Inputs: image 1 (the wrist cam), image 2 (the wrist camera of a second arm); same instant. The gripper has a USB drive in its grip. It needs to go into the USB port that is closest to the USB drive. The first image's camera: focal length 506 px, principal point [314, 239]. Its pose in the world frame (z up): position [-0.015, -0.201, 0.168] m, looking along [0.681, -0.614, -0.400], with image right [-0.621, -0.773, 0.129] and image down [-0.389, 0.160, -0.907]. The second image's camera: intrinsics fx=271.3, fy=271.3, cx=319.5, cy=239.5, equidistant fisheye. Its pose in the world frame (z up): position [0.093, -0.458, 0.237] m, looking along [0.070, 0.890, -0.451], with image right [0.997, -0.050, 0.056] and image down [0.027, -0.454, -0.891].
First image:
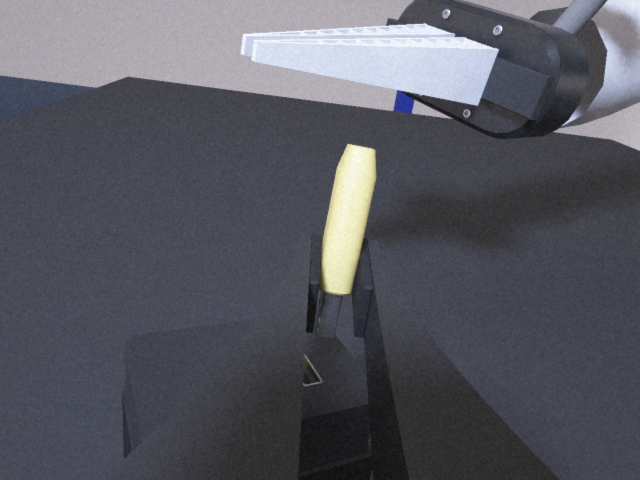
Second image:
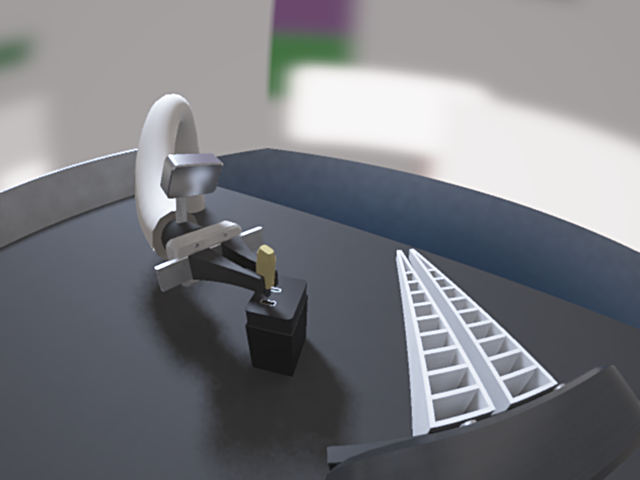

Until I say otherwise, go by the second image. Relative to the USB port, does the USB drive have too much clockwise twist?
Yes.

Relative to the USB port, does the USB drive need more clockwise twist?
No.

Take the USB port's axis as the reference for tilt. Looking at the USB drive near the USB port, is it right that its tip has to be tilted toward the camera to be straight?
Yes

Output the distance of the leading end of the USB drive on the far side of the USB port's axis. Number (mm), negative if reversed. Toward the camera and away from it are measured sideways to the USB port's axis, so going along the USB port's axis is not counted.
-2.5

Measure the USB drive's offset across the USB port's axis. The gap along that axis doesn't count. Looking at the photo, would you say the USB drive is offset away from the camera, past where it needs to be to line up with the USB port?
No

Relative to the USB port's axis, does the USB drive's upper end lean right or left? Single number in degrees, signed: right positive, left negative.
5

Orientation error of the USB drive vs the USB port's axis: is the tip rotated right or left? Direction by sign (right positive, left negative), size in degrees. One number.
-5
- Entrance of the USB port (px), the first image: [303, 368]
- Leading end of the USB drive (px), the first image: [323, 328]
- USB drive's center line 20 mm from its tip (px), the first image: [339, 254]
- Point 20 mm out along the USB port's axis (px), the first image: [313, 304]
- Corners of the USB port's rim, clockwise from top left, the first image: [286, 356], [302, 353], [321, 381], [304, 385]
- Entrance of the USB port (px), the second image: [268, 302]
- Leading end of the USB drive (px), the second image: [264, 292]
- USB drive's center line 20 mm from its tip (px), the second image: [265, 275]
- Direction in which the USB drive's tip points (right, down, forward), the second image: [-0.17, 0.80, 0.58]
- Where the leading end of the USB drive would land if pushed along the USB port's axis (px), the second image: [265, 304]
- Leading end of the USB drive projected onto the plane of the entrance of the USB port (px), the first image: [317, 369]

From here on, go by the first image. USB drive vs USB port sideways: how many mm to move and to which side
3.7 mm, left

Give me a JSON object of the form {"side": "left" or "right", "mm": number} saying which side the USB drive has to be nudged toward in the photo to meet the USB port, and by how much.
{"side": "left", "mm": 3.7}
